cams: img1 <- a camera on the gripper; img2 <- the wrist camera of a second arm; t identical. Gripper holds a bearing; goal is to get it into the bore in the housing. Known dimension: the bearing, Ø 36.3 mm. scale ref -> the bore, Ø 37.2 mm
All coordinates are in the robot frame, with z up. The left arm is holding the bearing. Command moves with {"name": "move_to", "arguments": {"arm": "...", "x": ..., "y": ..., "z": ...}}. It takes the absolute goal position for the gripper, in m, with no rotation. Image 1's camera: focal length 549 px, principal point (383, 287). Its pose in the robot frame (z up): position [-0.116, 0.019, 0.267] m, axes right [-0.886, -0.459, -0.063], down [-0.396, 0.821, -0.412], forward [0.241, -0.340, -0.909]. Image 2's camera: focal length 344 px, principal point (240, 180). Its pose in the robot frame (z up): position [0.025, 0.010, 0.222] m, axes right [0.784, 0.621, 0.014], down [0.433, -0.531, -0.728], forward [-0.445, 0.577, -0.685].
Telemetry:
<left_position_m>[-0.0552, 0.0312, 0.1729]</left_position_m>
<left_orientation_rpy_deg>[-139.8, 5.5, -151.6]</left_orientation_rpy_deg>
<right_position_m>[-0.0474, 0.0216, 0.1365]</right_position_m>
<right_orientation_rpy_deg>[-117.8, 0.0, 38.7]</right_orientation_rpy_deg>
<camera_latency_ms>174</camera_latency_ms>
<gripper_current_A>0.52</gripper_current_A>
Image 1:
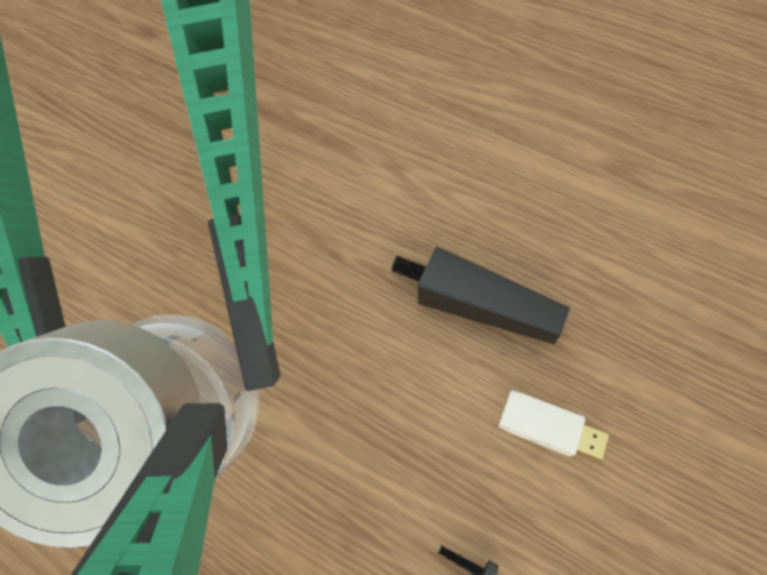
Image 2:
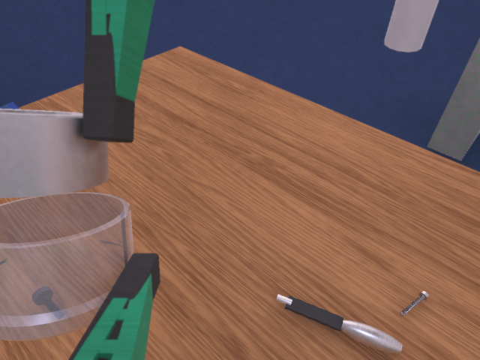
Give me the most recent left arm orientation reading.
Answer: [-139.8, 5.5, -151.6]

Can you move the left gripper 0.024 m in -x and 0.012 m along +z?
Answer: {"name": "move_to", "arguments": {"arm": "left", "x": -0.0792, "y": 0.0312, "z": 0.1849}}

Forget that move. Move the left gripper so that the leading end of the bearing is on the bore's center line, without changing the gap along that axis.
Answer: {"name": "move_to", "arguments": {"arm": "left", "x": -0.0584, "y": 0.0361, "z": 0.1698}}
